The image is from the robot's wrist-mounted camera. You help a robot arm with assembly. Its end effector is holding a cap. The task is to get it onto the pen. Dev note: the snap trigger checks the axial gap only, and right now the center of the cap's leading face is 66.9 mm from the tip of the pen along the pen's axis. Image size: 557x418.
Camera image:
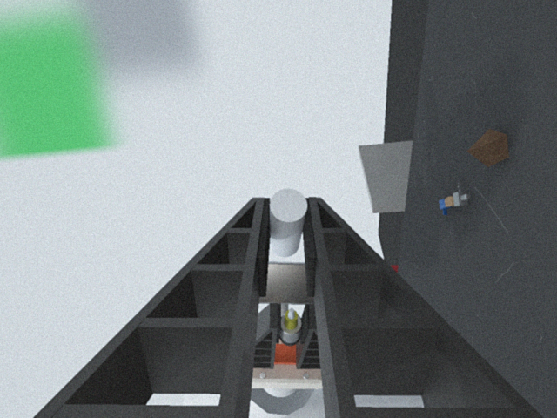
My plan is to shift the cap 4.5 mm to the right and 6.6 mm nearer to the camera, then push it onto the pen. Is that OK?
No. Swing the cap's tail end 6 degrees further from the camera, pivoting on its leading end. Then make that move, and guide it straight on.
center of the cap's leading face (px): (284, 243)
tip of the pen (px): (291, 310)
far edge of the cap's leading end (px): (285, 229)
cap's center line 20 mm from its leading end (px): (286, 223)
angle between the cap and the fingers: 52 degrees
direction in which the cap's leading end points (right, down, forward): [-0.02, 0.43, 0.90]
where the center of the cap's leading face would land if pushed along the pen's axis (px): (284, 297)
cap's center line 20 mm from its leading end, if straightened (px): (285, 217)
